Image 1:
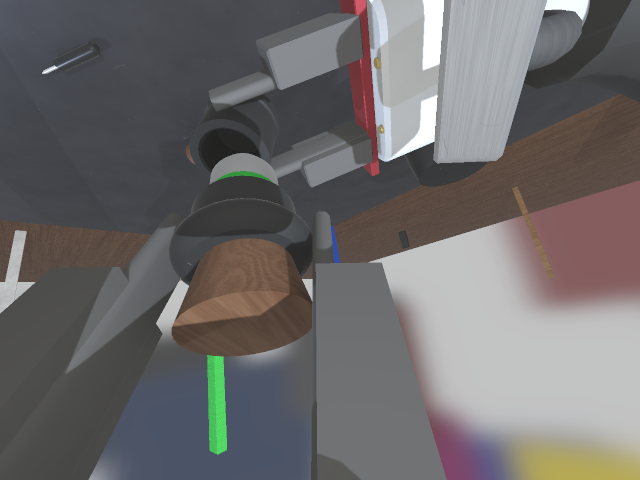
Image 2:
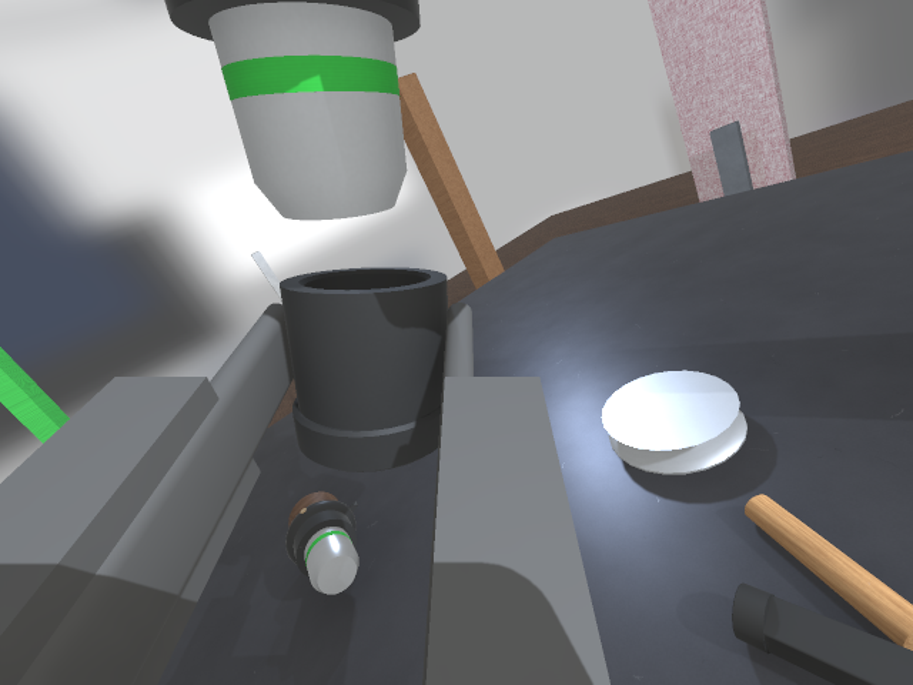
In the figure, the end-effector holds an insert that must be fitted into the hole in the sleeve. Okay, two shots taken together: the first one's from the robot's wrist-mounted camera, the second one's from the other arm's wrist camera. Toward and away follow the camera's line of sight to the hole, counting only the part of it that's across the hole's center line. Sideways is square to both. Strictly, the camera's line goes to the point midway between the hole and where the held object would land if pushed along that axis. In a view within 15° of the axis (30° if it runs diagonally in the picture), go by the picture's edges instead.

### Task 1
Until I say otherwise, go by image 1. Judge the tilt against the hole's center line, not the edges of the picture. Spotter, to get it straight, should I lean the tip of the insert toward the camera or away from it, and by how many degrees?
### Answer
Toward the camera, 5°
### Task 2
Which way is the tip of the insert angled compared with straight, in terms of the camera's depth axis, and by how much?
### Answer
Away from the camera, 5°
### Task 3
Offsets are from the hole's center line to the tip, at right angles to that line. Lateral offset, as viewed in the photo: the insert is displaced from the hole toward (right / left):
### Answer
Right
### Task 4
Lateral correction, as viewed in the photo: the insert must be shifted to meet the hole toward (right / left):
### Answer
Left
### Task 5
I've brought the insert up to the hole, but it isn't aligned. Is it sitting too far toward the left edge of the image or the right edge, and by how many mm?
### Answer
The right edge, 8.6 mm
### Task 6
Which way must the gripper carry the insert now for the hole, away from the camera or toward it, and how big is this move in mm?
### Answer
Away from the camera, 5.0 mm.
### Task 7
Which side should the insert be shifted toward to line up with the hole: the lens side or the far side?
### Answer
the far side
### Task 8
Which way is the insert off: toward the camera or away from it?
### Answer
Toward the camera, 5.0 mm.
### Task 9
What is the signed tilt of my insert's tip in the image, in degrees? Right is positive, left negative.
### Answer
-9°
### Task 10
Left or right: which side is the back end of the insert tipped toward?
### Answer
Right
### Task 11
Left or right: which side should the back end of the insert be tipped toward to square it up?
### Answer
Left
